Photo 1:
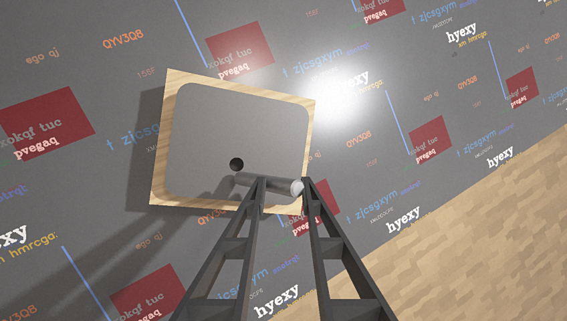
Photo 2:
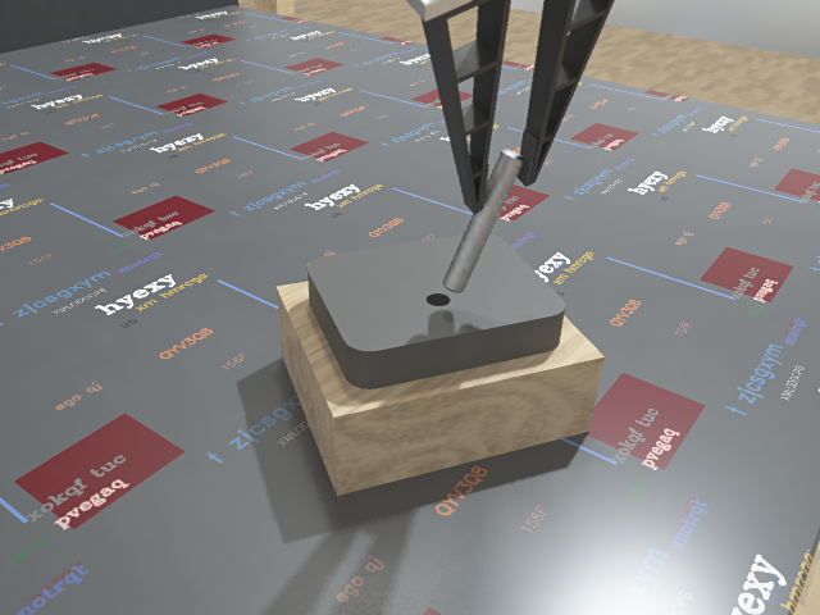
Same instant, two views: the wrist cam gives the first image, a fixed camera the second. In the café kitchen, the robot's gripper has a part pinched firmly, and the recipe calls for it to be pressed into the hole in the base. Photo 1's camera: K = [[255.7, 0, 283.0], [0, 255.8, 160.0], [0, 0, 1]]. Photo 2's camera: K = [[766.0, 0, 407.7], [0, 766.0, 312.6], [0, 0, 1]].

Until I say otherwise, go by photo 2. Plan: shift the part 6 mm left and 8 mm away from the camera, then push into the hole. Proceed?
No. Swing the part's tail end 20.3° left and 12.6° towards the camera, pivoting on its leading end. Then make that move, and guide it straight in.
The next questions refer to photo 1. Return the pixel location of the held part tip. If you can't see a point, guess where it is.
[239, 177]
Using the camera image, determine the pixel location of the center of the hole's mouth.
[236, 164]
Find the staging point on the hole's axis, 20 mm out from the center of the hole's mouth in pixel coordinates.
[239, 166]
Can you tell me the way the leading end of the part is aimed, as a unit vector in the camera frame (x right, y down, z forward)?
[-0.64, -0.04, 0.77]
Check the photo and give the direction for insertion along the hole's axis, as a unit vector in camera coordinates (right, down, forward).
[-0.28, -0.04, 0.96]
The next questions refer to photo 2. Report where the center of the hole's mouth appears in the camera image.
[438, 299]
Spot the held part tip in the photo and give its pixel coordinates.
[451, 288]
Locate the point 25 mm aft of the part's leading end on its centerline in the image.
[474, 239]
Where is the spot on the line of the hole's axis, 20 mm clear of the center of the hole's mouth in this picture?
[440, 262]
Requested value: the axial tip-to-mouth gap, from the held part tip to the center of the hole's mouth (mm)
11
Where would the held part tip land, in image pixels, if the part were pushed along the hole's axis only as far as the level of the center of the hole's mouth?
[450, 309]
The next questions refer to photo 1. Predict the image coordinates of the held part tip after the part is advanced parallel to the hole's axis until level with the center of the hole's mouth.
[238, 176]
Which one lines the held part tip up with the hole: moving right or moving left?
left
